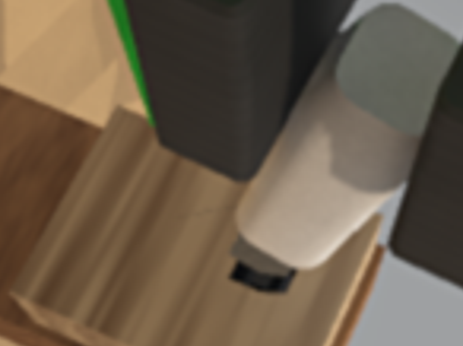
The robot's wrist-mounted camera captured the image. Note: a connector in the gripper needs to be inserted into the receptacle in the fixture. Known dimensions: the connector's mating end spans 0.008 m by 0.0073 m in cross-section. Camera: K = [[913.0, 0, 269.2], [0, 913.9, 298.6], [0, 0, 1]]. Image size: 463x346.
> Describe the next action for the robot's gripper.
Swing the connector's tail end 12 deg left and 6 deg away from the camera, pivoting on its tip. Roll it 3 deg counterclockwise, as seen from its tail end. Then slide it straight in.
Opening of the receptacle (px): (268, 262)
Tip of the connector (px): (269, 241)
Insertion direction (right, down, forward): [0.00, 0.31, 0.95]
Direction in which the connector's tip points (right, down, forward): [-0.21, 0.21, 0.95]
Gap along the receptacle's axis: 6.9 mm
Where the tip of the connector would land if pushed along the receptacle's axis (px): (269, 262)
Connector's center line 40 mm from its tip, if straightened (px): (269, 51)
